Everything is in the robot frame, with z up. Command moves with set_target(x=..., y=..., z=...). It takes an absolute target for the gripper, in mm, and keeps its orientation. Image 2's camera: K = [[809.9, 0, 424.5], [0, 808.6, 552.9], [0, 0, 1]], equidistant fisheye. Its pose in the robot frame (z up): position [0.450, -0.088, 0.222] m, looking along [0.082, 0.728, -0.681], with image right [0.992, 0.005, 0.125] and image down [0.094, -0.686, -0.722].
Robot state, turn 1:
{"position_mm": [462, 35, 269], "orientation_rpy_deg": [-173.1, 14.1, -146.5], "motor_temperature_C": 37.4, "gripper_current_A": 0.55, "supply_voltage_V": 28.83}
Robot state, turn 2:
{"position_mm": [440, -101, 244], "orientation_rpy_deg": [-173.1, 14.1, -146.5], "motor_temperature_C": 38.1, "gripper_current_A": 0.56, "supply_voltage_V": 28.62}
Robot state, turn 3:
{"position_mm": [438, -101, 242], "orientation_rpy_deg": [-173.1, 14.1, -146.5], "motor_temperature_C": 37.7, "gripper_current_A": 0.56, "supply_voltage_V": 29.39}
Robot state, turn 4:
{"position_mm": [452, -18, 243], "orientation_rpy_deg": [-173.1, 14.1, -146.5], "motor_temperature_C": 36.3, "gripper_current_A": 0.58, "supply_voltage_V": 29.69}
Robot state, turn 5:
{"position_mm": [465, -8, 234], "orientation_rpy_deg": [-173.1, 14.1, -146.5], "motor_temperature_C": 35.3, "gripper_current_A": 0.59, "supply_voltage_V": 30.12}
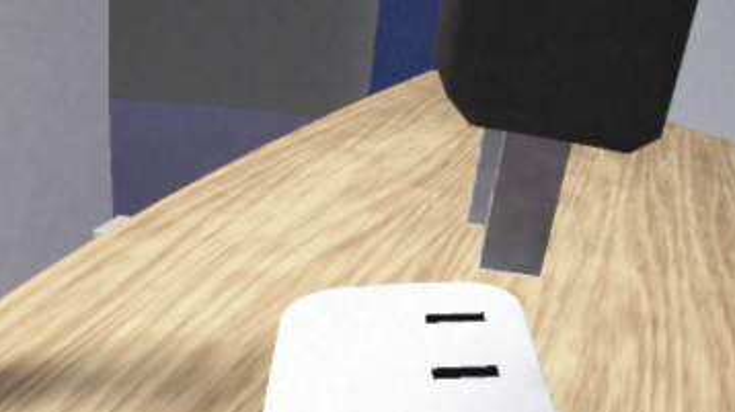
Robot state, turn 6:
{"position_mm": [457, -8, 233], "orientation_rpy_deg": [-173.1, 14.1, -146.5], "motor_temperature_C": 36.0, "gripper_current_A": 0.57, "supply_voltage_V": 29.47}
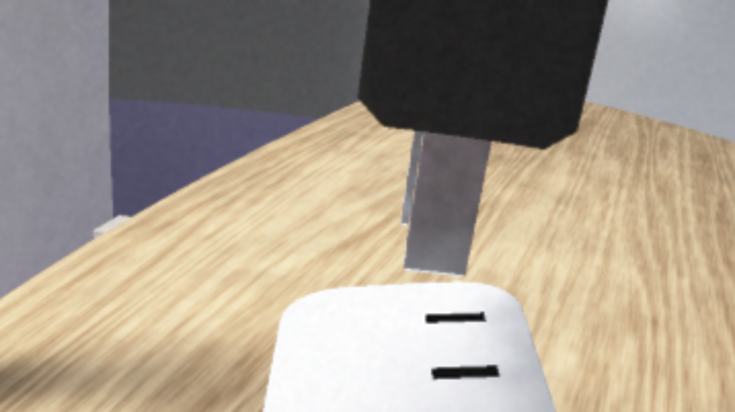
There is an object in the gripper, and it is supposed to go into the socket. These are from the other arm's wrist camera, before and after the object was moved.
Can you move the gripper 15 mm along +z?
set_target(x=457, y=-8, z=248)
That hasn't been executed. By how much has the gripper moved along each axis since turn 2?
[17, 93, -11]
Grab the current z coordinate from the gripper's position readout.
233
